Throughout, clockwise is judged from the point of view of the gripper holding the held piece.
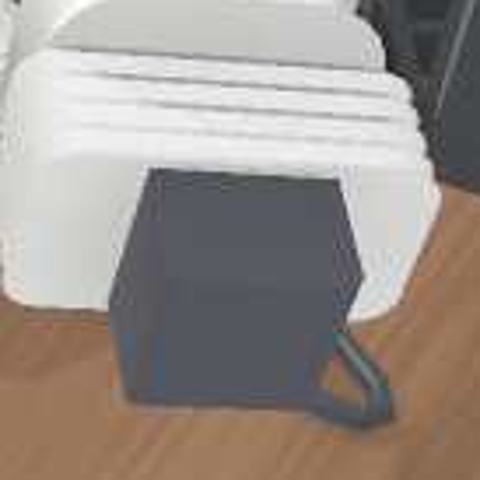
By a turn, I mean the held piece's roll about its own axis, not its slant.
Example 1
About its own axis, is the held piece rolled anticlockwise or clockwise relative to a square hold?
Anticlockwise
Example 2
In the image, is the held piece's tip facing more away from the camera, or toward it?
Toward
